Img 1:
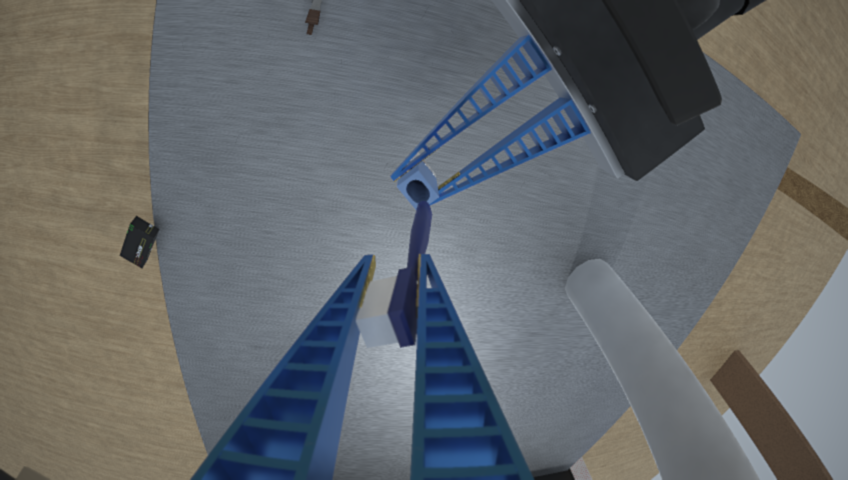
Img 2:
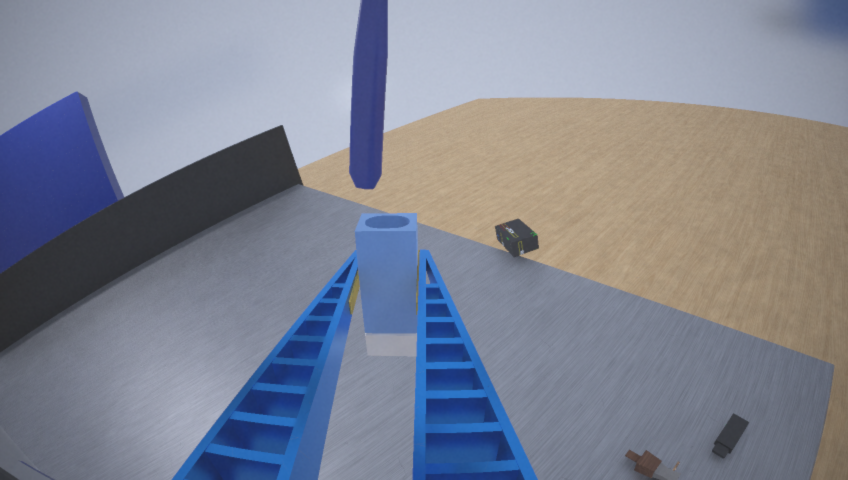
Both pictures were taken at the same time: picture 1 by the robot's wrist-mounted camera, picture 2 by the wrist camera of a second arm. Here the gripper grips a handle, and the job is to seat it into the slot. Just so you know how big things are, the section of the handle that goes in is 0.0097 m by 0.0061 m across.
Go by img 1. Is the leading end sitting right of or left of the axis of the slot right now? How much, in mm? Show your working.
Leading end at (425, 208), slot at (418, 191)
Gap along the axis ≈ 10.6 mm
Pushed straight in, it lands at (424, 201)
Its miss has a component of 6.6 px right
Scale that way ≈ 2.0 px/mm
Offset = 6.6 / 2.0 = 3.3 mm
So: Right, 3.3 mm
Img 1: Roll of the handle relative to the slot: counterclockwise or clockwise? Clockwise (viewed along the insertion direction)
Clockwise
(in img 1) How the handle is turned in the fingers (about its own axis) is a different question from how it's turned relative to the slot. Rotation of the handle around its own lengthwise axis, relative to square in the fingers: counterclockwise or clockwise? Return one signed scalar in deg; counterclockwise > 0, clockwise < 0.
14
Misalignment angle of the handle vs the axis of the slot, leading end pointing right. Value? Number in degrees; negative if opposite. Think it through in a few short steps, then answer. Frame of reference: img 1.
Leading end at (425, 208)
50 mm back along its center line: (417, 249)
If it were straight, that would be at (427, 254)
The difference has a component of 10.5 px left
At about 2.78 px/mm, that's 10.5 / 2.78 = 3.8 mm
Its tail end leans asin(3.8 / 50) = 4° that way, so its leading end points right
So: 4
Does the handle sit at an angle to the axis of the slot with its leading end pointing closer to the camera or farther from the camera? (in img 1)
Farther
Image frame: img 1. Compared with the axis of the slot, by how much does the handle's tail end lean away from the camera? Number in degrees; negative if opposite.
-2
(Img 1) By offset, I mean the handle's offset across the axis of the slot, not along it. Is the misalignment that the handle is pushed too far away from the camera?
Yes
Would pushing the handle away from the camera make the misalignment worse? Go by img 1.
Yes
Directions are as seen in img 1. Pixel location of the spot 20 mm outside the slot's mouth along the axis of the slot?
(418, 205)
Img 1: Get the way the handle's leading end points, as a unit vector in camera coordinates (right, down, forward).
[0.06, -0.37, 0.93]
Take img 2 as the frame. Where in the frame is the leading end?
(365, 187)
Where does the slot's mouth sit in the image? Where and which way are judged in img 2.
(387, 221)
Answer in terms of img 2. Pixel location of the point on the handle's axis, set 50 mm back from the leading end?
(373, 9)
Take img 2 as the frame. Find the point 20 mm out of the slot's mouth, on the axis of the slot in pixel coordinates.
(384, 154)
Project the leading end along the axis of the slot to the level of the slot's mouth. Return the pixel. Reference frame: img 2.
(367, 221)
